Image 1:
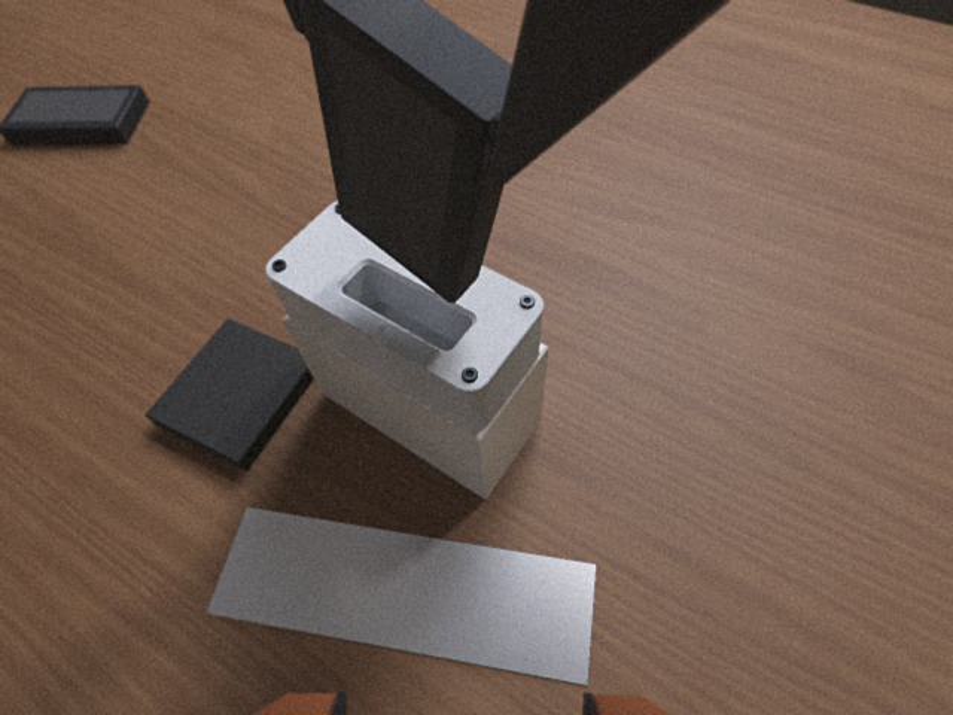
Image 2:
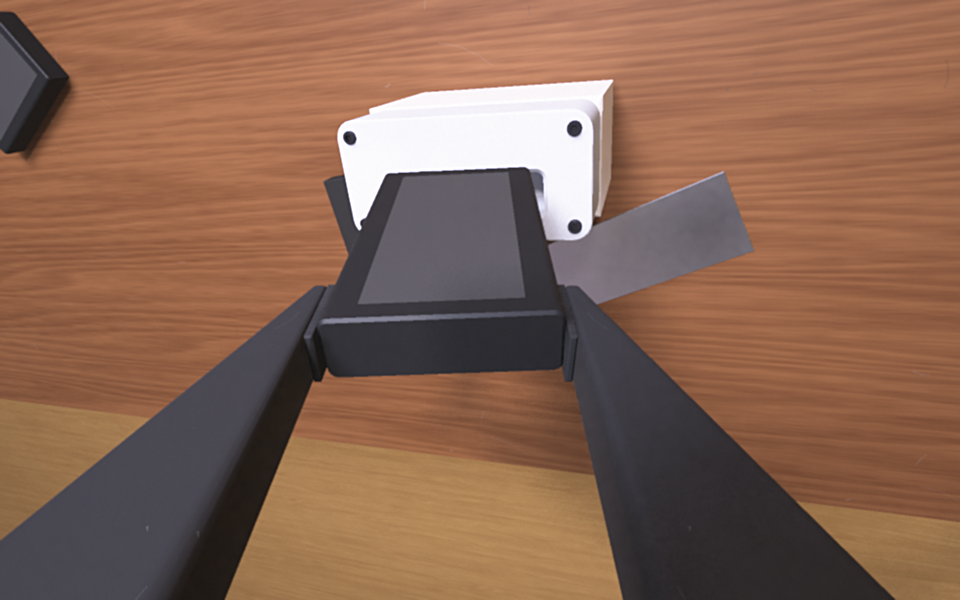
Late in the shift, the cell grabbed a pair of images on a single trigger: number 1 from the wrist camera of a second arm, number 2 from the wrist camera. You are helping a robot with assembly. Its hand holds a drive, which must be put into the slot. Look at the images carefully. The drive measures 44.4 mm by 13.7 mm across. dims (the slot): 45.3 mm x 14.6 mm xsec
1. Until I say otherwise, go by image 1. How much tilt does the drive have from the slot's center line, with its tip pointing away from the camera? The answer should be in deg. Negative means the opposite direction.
16
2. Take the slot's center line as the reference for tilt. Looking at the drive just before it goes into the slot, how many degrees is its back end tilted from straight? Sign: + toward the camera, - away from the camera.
+16°
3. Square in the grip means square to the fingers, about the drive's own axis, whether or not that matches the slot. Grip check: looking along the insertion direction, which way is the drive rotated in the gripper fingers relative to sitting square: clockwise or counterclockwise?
Counterclockwise
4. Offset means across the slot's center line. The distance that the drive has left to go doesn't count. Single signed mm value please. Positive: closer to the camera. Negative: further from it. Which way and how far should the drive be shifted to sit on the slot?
5
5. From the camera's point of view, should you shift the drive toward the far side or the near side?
The near side
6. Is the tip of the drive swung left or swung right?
It's swung left.
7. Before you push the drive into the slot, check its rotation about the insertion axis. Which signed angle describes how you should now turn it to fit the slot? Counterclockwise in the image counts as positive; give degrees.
+3°
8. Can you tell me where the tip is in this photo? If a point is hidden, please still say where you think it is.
(409, 245)
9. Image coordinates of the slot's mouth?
(404, 303)
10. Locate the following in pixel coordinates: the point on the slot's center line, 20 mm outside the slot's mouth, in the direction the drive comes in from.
(394, 261)
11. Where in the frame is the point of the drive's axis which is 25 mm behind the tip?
(410, 199)
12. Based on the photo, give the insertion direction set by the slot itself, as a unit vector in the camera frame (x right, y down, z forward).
[0.05, 0.53, 0.85]
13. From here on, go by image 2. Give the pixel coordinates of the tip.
(457, 190)
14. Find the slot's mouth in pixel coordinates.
(478, 194)
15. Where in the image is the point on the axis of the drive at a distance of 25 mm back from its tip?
(454, 224)
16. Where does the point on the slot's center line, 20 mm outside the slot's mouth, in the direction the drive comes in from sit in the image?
(460, 212)
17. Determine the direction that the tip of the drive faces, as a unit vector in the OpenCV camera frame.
[0.00, -0.54, 0.84]
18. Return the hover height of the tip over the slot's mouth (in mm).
20 mm
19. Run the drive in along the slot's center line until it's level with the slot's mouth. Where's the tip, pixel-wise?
(476, 174)
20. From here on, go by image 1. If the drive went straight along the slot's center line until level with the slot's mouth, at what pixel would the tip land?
(418, 288)
